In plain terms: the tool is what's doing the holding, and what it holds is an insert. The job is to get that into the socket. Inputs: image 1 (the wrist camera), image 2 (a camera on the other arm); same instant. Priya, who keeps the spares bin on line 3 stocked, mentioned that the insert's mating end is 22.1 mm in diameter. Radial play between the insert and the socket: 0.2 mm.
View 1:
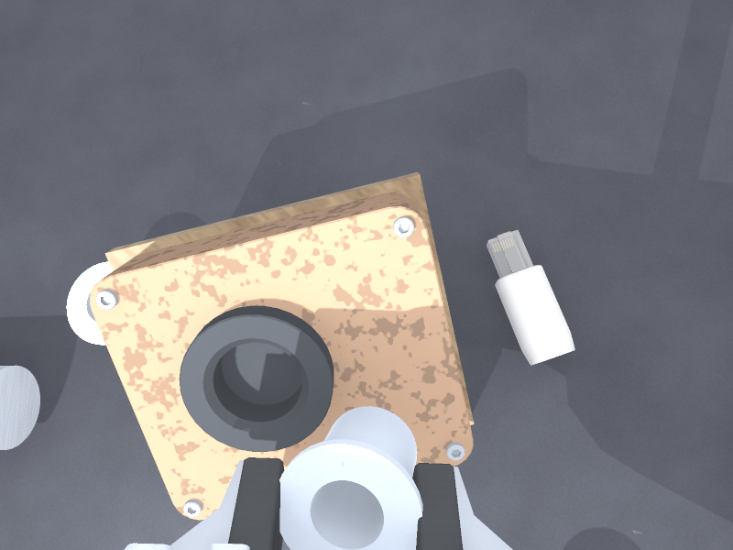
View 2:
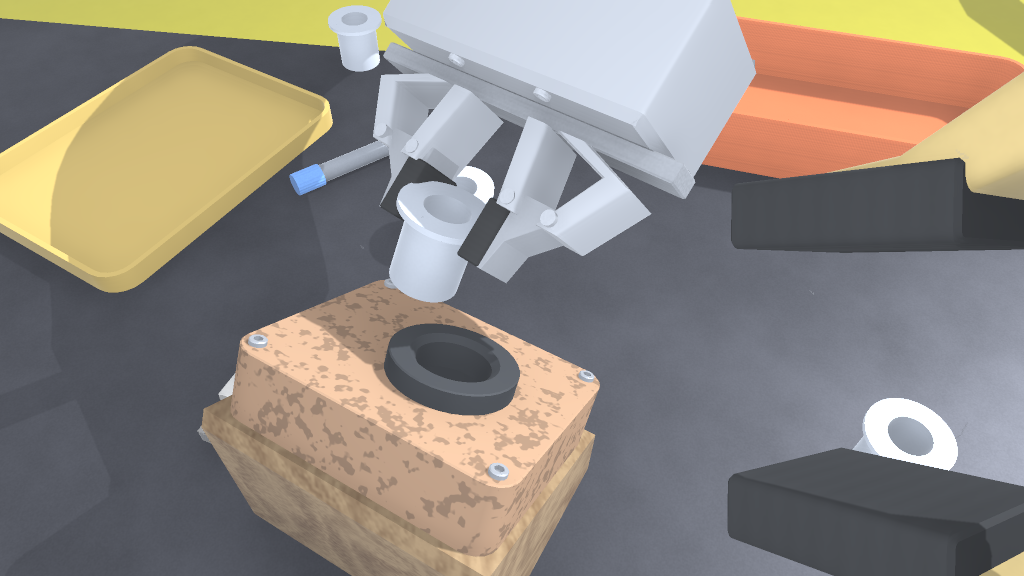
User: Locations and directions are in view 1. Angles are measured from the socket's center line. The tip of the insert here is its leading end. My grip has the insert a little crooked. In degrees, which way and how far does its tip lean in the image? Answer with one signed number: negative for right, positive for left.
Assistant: -12.4°
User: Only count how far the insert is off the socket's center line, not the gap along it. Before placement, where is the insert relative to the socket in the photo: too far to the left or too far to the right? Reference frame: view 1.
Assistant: It's too far to the right.
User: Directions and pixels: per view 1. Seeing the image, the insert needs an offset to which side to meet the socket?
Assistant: The left
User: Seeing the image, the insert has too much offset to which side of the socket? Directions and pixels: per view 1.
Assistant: The right
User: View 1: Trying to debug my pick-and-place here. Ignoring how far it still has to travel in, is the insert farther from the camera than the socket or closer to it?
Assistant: Farther
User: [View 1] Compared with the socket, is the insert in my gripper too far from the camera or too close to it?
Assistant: It's too far from the camera.
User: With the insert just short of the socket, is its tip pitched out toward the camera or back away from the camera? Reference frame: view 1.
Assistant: Back away from the camera
